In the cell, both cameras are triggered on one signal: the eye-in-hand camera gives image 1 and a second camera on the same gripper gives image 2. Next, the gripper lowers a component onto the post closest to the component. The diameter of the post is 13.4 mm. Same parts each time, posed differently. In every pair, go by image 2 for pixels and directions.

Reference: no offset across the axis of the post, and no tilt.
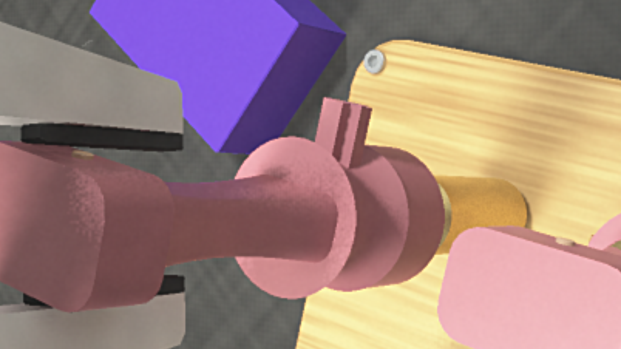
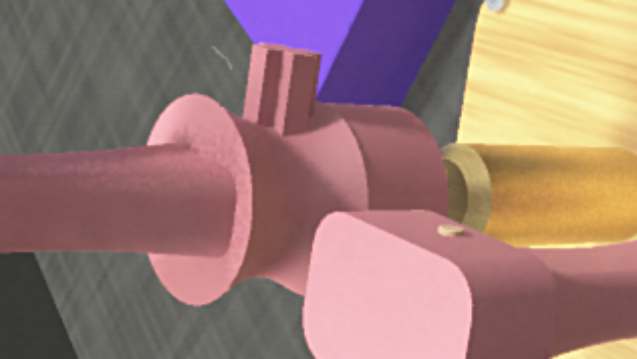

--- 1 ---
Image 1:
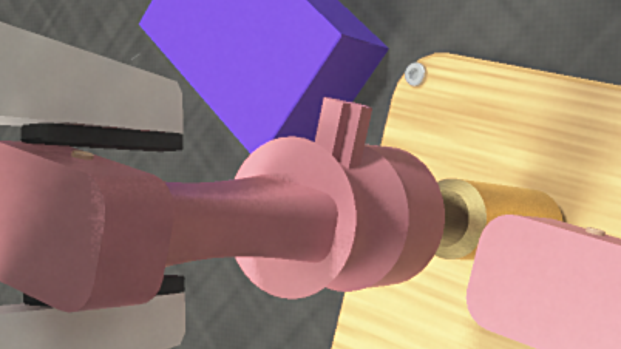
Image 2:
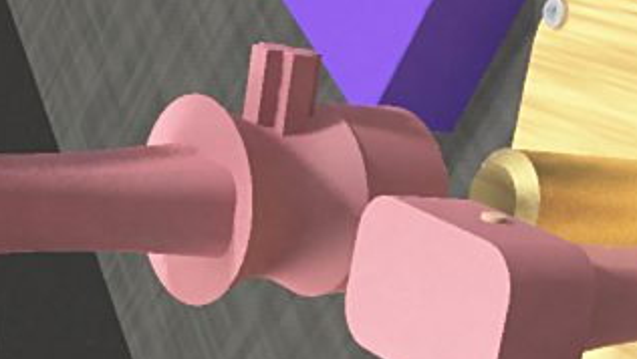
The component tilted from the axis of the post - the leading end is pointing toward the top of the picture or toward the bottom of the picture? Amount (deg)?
Up, 3°

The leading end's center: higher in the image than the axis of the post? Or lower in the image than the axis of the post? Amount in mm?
Lower, 0.2 mm

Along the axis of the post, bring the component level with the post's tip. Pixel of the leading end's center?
(474, 201)

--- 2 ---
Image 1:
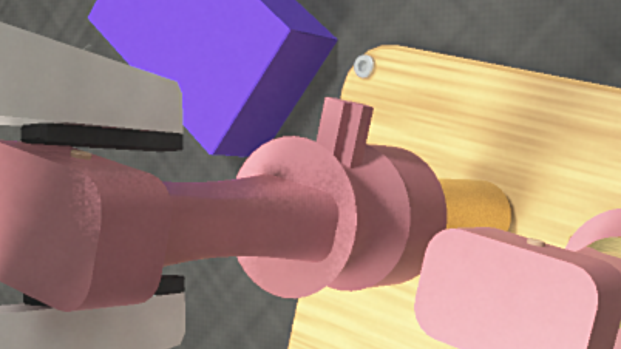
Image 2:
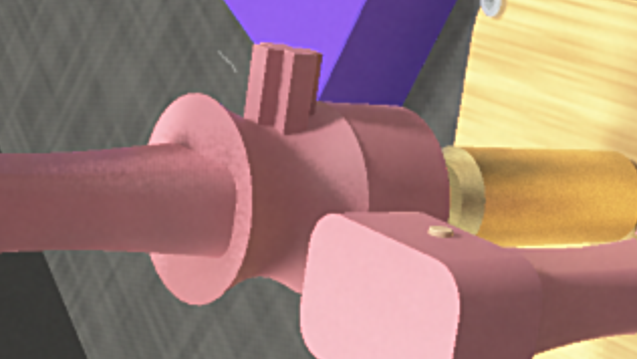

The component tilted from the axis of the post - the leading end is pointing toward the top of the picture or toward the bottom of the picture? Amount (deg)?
0°

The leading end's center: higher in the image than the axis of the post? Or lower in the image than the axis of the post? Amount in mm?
Higher, 0.3 mm

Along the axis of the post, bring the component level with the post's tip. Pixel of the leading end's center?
(464, 196)

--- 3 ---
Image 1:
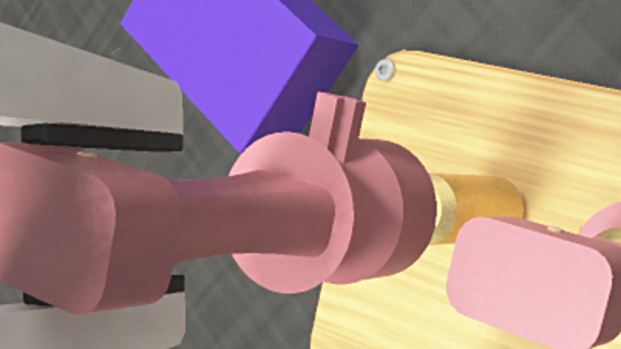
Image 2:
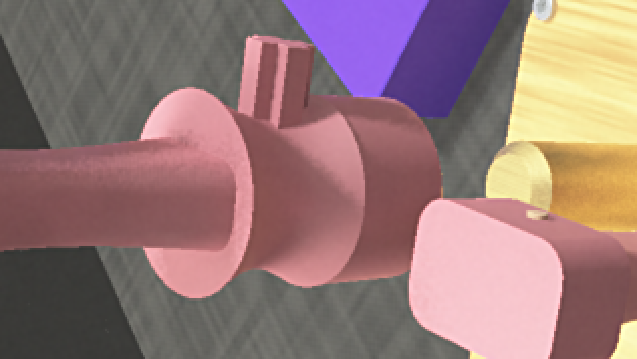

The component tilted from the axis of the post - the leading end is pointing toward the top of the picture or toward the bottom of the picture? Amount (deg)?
Up, 1°

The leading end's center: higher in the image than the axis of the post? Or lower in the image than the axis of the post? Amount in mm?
Higher, 0.2 mm

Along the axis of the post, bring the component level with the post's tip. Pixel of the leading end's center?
(544, 186)
